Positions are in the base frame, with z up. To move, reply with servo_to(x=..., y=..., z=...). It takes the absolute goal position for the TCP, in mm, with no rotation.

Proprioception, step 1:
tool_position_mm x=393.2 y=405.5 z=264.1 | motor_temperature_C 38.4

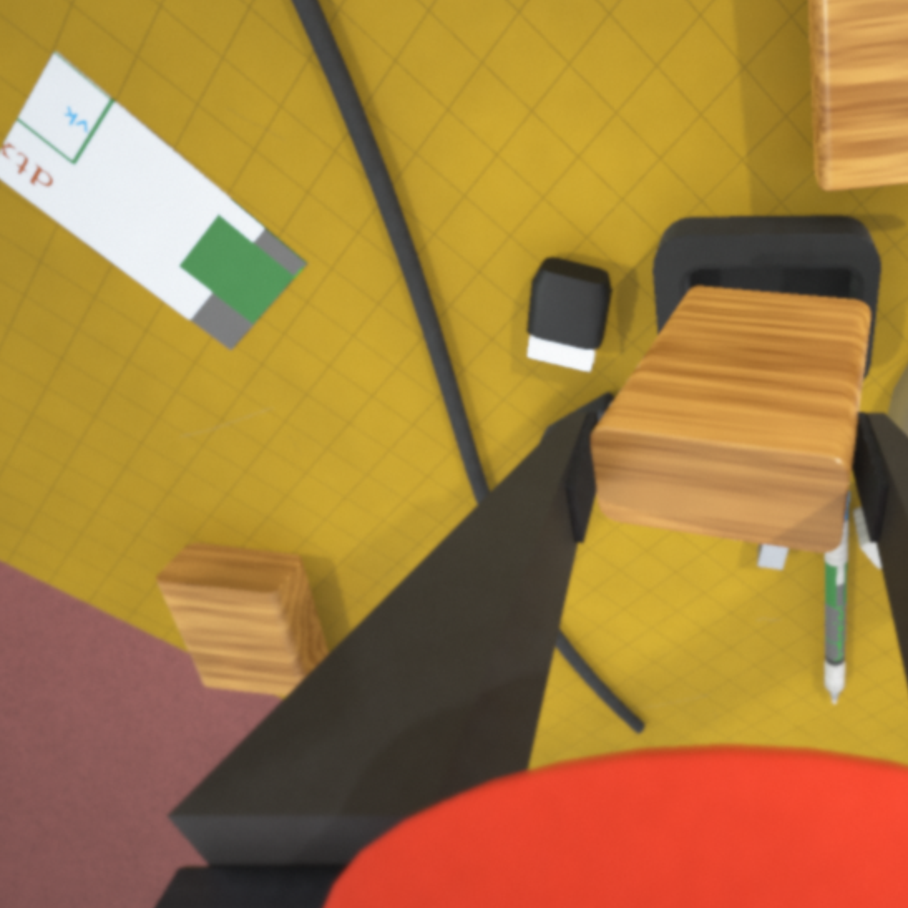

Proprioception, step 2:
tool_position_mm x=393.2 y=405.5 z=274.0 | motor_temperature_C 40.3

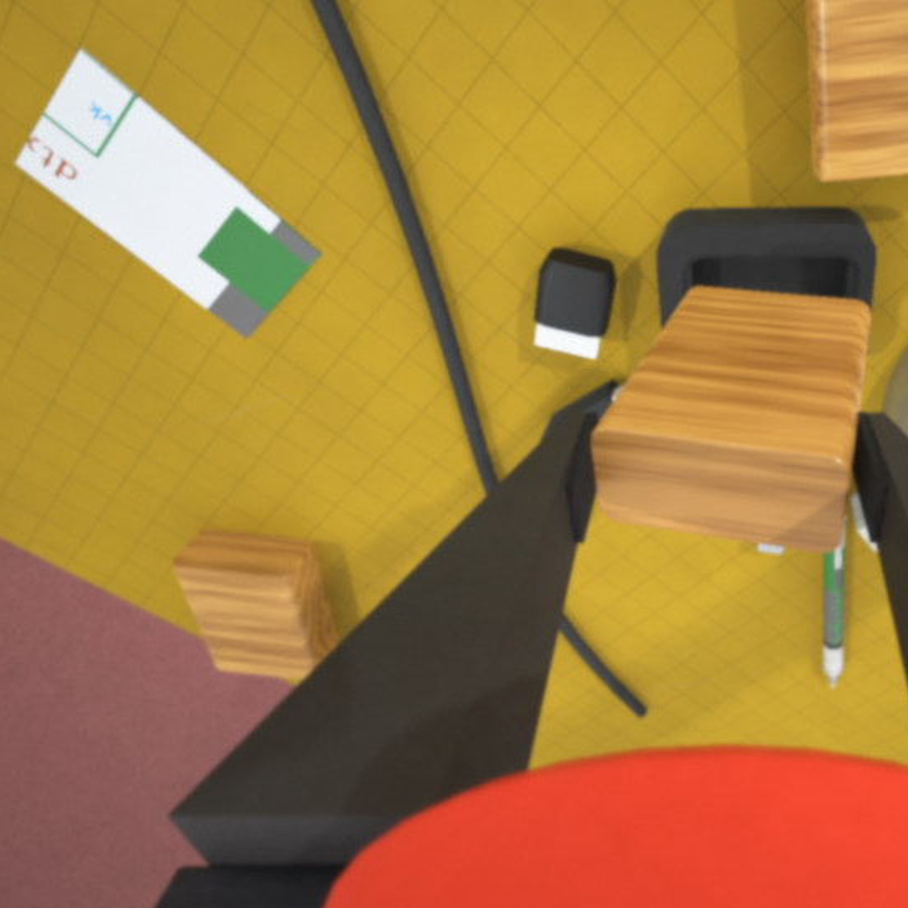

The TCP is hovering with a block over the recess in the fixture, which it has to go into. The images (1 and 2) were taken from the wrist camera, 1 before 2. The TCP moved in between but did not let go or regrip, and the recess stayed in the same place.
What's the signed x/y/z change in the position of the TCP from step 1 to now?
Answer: x=0.0 y=0.0 z=9.9
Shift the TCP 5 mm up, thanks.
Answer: servo_to(x=393.2, y=405.5, z=279.0)
